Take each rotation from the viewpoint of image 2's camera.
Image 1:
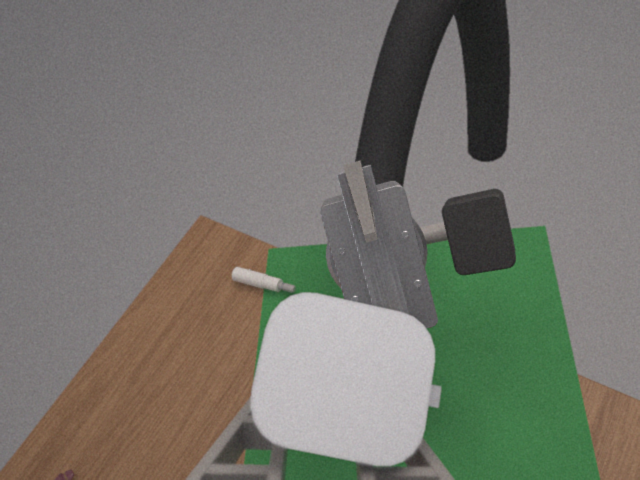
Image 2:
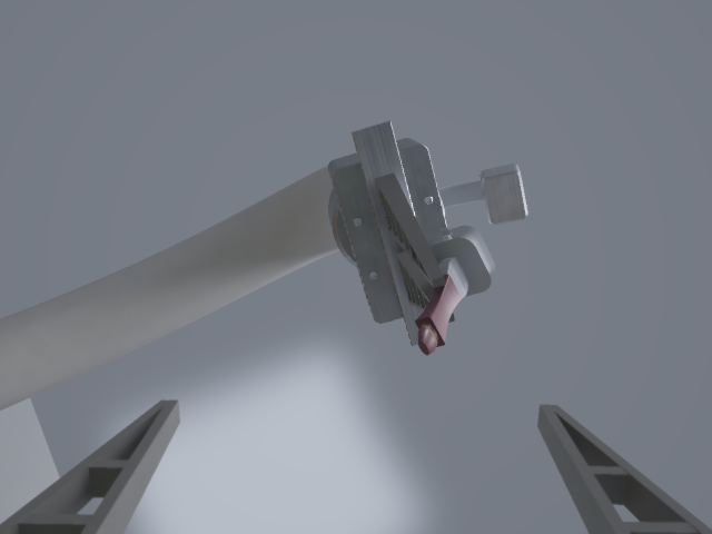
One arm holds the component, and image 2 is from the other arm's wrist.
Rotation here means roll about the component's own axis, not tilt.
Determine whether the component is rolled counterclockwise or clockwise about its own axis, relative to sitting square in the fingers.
counterclockwise
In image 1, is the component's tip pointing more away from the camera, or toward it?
away
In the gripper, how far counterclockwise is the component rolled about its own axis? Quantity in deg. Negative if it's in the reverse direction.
11
